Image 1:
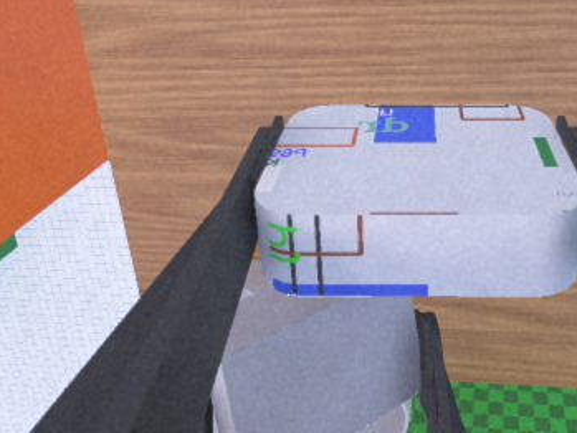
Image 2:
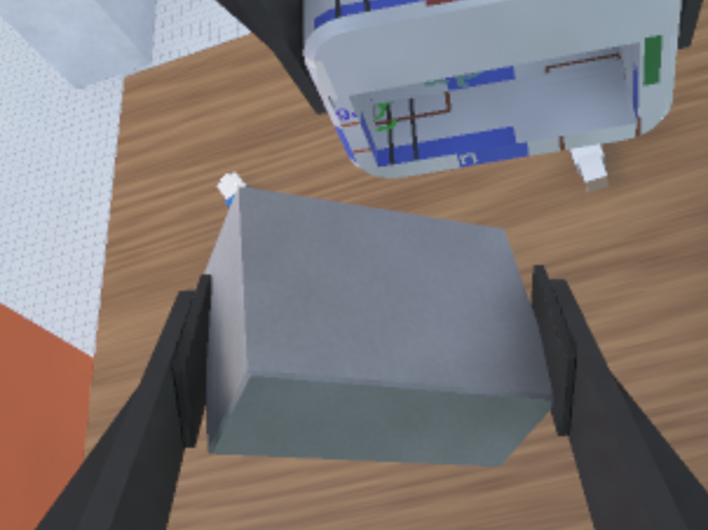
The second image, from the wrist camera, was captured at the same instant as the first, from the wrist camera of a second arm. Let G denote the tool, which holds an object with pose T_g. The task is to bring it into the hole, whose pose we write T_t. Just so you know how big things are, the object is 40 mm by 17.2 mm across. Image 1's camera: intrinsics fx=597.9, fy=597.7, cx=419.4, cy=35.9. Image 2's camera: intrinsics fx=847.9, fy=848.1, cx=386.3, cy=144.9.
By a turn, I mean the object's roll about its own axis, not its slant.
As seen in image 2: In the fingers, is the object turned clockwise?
Yes
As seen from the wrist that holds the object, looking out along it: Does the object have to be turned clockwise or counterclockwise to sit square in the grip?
Counterclockwise
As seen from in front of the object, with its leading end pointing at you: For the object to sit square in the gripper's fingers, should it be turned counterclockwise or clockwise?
Clockwise
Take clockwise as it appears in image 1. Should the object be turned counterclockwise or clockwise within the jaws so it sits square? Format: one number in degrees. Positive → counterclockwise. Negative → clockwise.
-22
